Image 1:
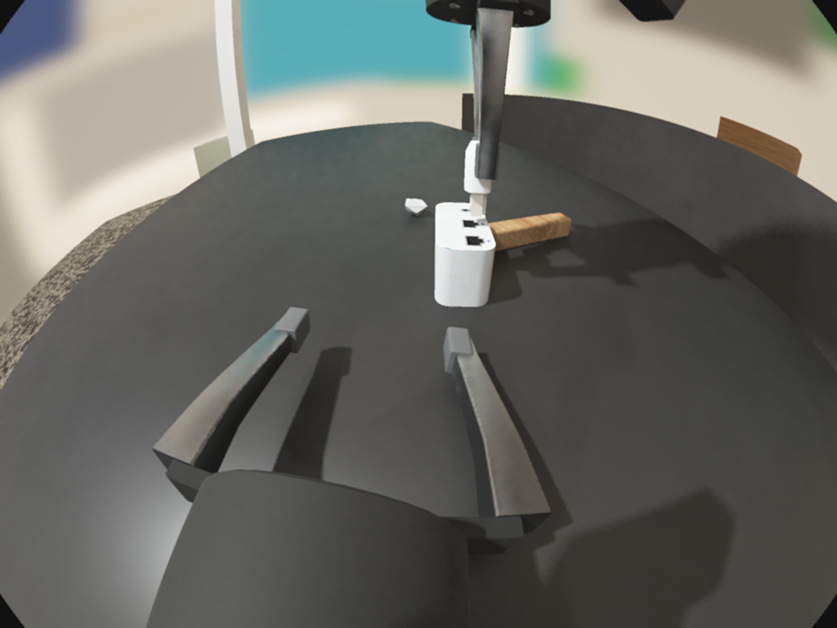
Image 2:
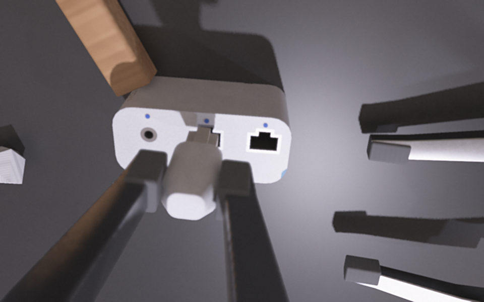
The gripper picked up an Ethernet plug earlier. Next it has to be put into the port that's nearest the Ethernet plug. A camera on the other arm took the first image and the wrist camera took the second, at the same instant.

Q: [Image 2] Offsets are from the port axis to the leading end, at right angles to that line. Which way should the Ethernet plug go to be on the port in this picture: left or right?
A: right
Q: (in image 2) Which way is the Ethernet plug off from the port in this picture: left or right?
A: left
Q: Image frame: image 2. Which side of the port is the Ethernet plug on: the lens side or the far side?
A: the lens side
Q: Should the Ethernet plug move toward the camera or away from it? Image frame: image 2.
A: away
